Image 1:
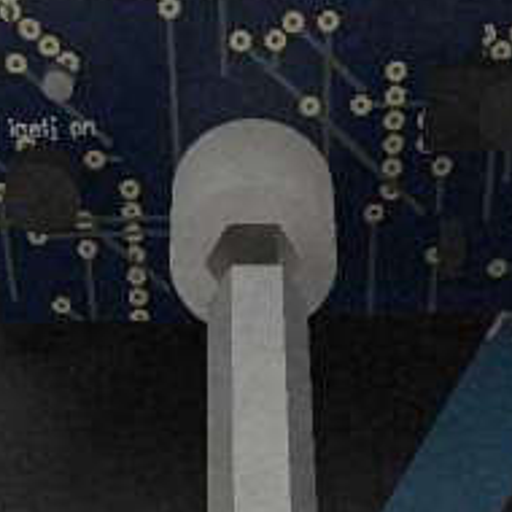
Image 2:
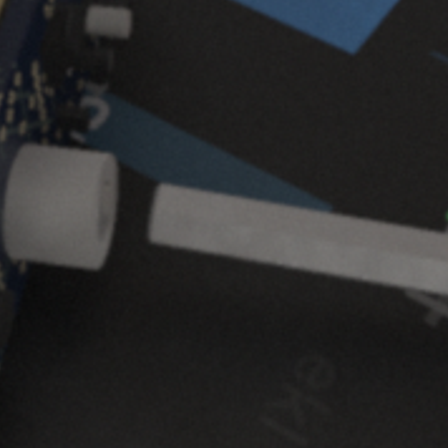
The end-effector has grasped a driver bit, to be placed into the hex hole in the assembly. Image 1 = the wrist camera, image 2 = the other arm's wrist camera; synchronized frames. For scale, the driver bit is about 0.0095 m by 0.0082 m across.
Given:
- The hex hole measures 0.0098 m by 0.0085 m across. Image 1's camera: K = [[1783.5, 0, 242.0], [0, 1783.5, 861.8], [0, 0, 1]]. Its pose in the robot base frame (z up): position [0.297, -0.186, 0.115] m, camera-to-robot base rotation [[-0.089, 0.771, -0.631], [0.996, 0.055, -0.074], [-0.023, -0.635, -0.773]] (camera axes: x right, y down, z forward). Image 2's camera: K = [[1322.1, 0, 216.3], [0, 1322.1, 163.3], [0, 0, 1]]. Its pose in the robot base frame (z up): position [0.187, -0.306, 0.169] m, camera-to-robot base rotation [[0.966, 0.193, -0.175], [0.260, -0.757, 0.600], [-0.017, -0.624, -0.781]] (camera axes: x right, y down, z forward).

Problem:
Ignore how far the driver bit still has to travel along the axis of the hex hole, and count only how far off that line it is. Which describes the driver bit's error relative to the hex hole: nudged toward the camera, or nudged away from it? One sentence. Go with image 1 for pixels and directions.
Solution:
It's nudged toward the camera.
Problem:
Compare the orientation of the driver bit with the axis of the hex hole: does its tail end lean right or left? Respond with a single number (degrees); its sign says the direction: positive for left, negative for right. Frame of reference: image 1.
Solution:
0
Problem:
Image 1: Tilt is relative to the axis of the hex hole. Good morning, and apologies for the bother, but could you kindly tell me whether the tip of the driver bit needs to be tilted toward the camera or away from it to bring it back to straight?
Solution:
Away
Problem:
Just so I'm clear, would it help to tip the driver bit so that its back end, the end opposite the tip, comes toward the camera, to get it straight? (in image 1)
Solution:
Yes
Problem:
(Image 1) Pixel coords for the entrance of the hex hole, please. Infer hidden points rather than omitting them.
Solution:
(253, 262)
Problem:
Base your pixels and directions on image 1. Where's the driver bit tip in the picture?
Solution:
(257, 297)
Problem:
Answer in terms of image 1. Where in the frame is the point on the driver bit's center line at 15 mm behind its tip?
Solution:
(259, 403)
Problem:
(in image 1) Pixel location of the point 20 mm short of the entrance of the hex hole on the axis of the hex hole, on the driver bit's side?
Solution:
(255, 384)
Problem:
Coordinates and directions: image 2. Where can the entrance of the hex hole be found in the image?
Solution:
(104, 211)
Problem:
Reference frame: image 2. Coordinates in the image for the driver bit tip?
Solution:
(152, 213)
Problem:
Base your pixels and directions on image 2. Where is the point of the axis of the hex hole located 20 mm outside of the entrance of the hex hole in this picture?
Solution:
(241, 229)
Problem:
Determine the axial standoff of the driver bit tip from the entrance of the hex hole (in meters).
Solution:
0.007
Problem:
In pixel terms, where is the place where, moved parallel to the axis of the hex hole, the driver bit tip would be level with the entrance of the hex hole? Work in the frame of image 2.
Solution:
(104, 207)
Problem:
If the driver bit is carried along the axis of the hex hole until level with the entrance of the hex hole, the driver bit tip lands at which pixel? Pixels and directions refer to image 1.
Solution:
(256, 256)
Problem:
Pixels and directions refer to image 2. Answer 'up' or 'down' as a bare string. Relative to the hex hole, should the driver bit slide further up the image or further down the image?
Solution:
down
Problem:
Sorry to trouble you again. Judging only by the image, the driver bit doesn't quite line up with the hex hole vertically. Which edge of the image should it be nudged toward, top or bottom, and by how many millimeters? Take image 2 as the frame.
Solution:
Bottom, 1 mm
